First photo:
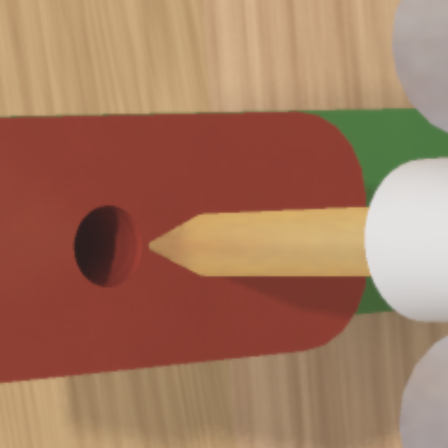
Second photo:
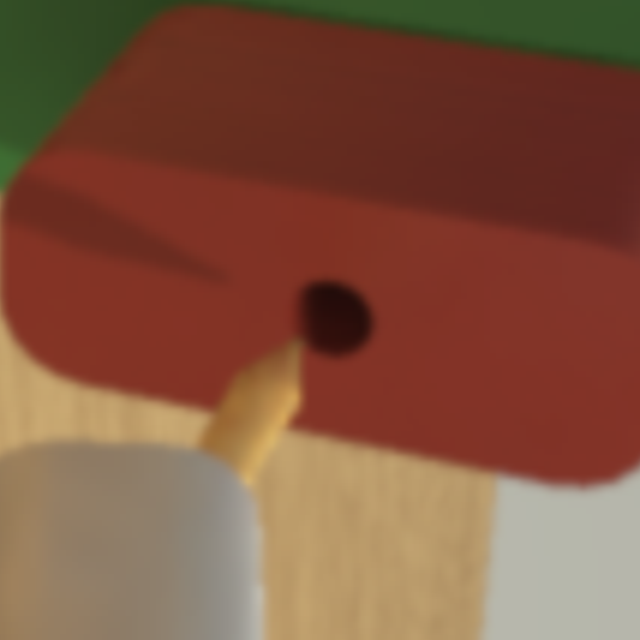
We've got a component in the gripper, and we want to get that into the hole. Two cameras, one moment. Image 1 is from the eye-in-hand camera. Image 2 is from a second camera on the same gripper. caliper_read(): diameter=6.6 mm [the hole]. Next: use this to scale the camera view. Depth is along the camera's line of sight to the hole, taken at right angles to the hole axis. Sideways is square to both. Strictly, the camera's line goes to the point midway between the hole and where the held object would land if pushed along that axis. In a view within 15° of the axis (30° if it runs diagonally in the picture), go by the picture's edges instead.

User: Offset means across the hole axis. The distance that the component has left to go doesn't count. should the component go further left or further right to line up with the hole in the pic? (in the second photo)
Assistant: further right
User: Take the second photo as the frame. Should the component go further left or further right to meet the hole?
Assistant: right
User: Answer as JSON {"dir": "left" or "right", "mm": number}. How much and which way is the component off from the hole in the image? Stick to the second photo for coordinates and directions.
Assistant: {"dir": "left", "mm": 1.3}
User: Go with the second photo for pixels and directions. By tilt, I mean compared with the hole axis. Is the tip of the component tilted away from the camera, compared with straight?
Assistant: No
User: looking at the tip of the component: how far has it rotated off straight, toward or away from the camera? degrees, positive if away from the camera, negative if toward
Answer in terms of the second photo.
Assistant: -2.1°
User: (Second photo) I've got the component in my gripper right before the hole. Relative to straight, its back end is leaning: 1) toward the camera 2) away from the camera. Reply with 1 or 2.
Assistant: 2
